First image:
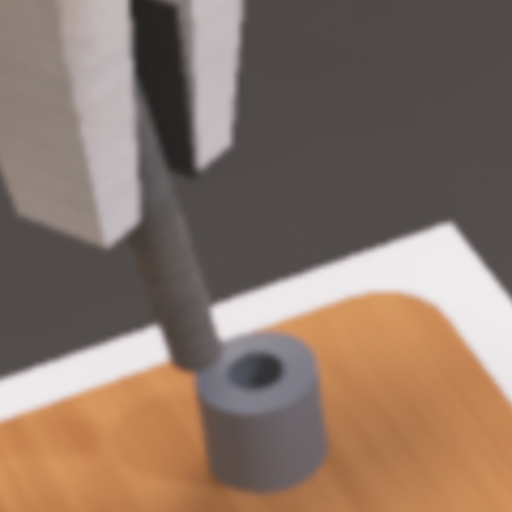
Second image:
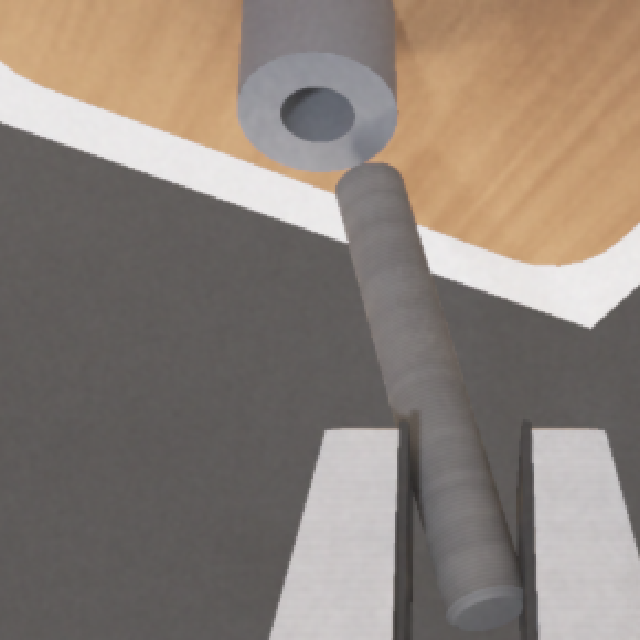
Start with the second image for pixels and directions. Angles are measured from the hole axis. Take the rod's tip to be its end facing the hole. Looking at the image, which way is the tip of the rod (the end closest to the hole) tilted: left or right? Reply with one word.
left
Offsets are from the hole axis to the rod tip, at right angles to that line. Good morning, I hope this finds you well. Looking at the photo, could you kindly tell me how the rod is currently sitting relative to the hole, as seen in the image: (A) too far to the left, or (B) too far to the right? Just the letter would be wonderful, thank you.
B
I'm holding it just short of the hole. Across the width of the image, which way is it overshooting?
To the right.
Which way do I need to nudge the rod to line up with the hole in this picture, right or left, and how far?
Left, 3.8 mm
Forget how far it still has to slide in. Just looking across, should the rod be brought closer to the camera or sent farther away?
closer
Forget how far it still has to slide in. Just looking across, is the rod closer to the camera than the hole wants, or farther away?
farther away
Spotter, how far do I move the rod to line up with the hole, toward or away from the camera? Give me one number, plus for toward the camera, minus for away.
+3.8 mm
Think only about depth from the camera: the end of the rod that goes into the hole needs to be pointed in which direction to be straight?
Toward the camera
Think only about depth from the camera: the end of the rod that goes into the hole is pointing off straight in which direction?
Away from the camera
